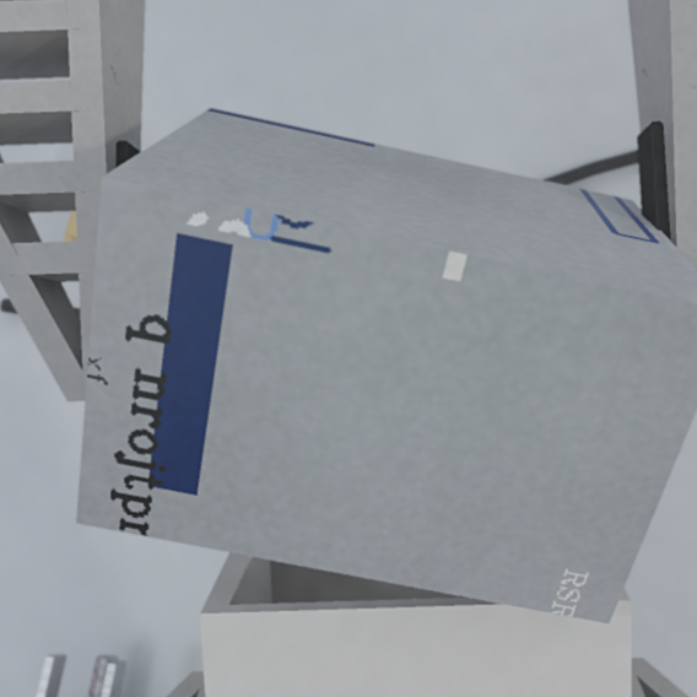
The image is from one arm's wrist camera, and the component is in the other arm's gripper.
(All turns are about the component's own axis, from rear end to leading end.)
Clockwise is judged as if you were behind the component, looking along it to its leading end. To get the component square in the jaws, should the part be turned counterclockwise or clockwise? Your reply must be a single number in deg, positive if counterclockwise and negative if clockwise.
2
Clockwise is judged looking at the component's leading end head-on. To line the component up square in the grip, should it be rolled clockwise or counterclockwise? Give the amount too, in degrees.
Clockwise, 2 deg
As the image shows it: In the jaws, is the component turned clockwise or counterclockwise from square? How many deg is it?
Clockwise, 2 deg
